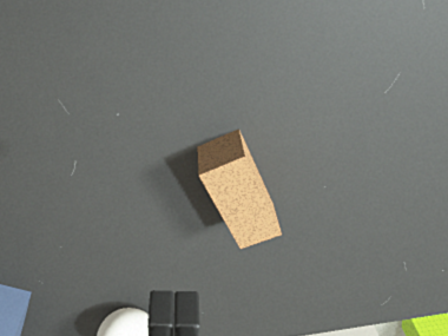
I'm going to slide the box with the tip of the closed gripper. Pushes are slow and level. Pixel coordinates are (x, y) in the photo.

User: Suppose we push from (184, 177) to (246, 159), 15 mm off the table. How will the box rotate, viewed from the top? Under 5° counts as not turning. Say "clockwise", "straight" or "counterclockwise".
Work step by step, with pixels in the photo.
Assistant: In the photo, it goes mostly right.
The center of mass is at (239, 190).
The push's line passes above the center of mass.
Pushing right, above the center of mass, turns it clockwise.
Answer: clockwise
